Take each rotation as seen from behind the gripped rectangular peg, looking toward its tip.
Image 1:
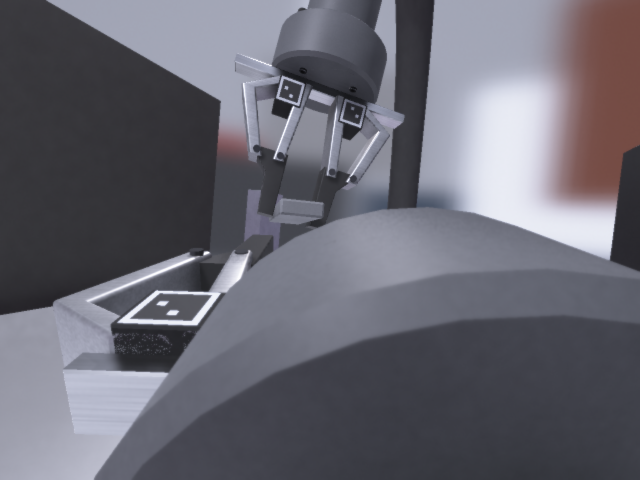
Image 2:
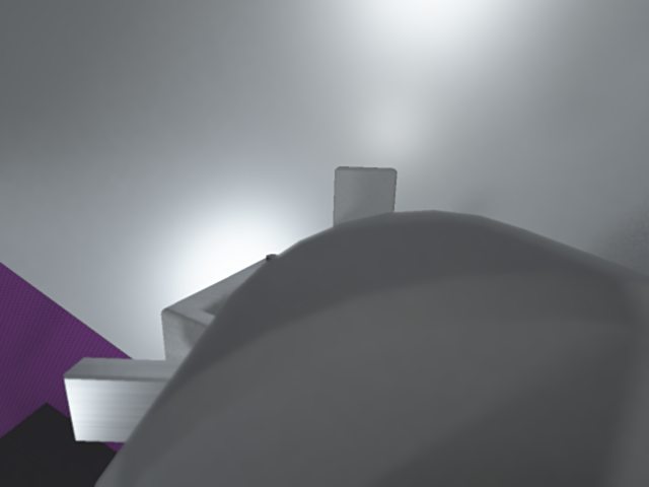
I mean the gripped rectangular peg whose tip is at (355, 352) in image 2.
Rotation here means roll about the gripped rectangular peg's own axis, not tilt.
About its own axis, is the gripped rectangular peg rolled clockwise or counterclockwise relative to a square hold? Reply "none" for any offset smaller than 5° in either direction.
Clockwise
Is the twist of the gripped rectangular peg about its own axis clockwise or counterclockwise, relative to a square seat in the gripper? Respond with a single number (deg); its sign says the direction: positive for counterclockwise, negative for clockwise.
-10
